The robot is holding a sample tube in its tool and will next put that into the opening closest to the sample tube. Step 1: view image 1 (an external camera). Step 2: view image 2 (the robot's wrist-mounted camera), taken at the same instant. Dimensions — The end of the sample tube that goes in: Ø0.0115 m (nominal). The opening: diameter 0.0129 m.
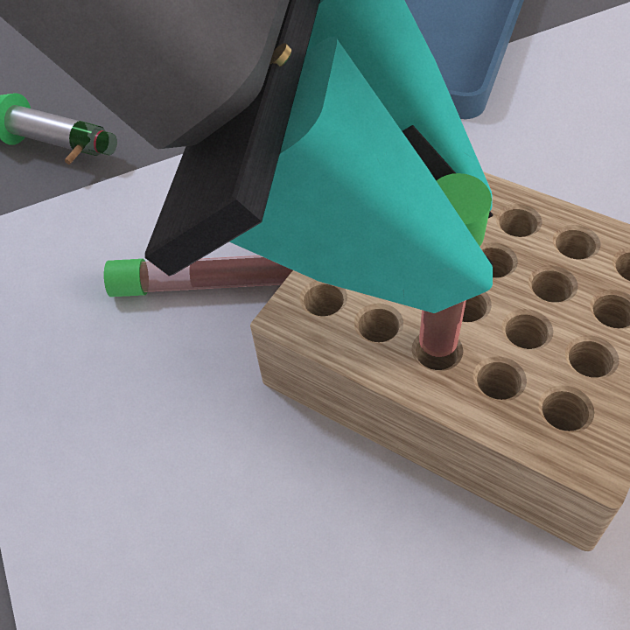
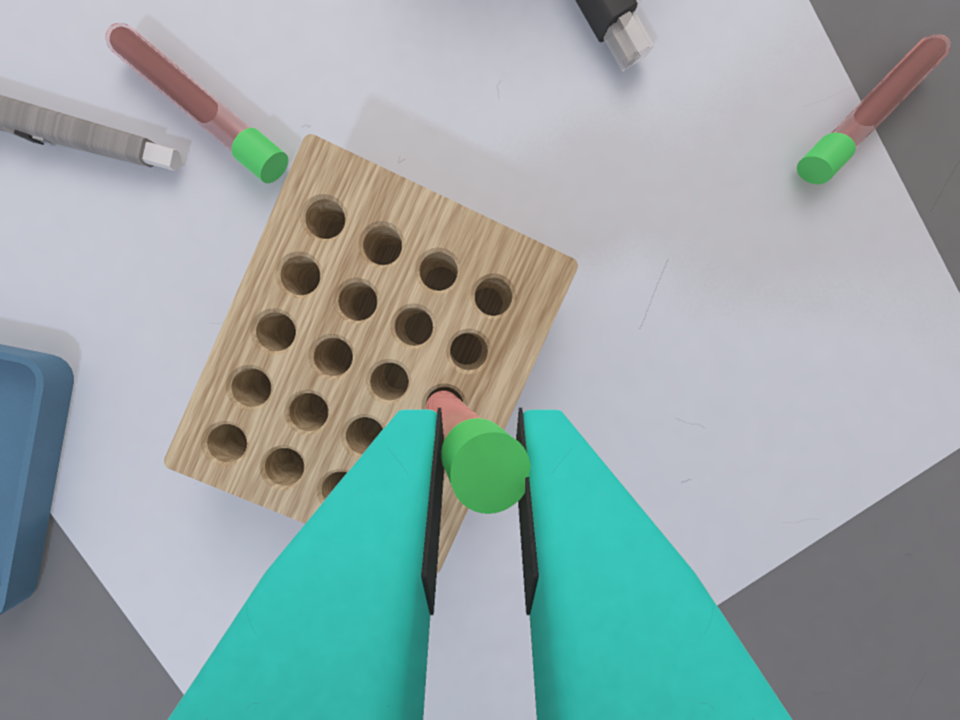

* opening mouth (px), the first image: (437, 349)
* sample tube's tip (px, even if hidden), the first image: (438, 340)
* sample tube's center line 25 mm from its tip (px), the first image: (444, 299)
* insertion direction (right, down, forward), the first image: [0.06, 0.59, 0.80]
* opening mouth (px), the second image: (444, 406)
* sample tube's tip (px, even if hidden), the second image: (442, 408)
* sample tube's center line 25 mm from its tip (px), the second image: (453, 422)
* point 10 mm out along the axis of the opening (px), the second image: (443, 411)
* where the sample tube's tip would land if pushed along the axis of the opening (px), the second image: (443, 406)
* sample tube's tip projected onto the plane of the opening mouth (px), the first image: (437, 348)
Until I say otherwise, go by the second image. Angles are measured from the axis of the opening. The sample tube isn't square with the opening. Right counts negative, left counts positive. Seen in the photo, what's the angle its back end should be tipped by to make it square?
8°
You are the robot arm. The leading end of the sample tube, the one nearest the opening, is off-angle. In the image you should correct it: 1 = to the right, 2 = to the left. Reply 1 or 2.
1
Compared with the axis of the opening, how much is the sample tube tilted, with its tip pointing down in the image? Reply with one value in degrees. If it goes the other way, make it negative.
0
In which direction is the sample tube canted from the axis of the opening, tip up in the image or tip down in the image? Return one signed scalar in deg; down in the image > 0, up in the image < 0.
0
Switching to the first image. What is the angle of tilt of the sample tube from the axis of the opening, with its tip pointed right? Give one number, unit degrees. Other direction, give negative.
-1
